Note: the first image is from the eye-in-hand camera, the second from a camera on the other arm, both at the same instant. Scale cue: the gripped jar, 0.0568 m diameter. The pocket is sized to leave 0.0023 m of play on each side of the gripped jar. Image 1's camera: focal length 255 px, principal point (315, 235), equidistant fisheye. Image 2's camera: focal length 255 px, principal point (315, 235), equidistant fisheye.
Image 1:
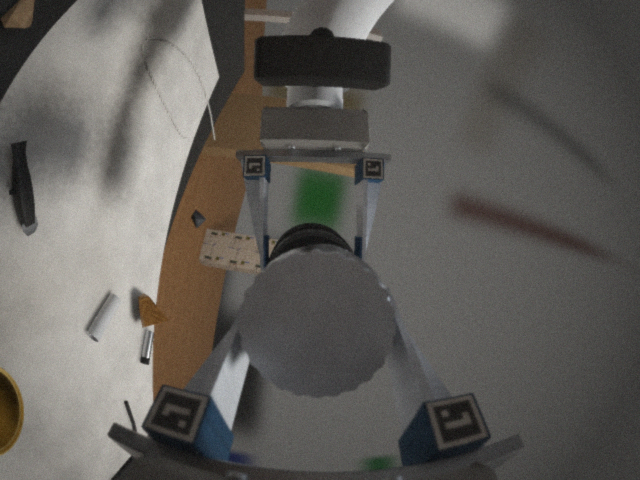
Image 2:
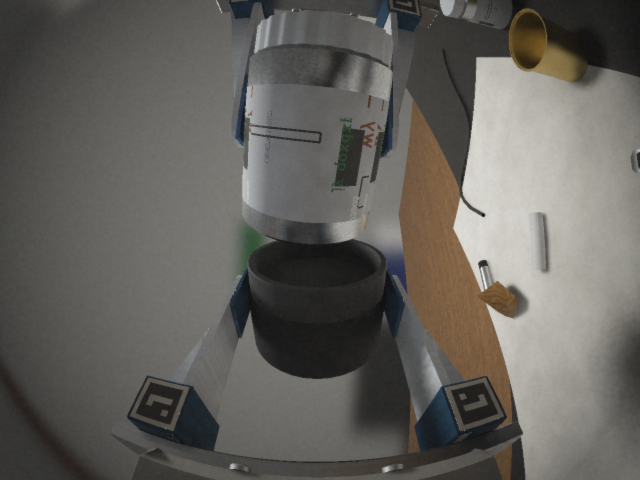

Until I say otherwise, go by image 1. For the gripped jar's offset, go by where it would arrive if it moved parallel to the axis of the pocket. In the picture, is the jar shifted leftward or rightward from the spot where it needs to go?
It's shifted rightward.
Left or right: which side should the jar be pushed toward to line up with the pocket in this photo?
left
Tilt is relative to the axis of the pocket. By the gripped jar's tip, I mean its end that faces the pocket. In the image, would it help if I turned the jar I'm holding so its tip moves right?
No
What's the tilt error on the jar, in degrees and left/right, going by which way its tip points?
5° right
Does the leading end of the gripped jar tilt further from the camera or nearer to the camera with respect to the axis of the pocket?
Further
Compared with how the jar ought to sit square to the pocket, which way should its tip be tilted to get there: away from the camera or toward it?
Toward it
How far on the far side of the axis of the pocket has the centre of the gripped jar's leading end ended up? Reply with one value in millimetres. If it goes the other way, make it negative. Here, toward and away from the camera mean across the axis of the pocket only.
+1
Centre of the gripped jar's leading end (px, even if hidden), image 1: (323, 288)
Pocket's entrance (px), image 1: (313, 278)
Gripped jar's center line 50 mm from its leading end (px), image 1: (319, 308)
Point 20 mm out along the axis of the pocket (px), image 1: (314, 288)
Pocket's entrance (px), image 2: (317, 256)
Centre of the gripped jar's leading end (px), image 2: (304, 216)
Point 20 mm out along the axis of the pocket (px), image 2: (317, 215)
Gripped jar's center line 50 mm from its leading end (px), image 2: (317, 105)
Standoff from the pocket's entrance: 20 mm
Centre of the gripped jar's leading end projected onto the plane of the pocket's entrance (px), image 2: (305, 255)
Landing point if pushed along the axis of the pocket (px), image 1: (321, 278)
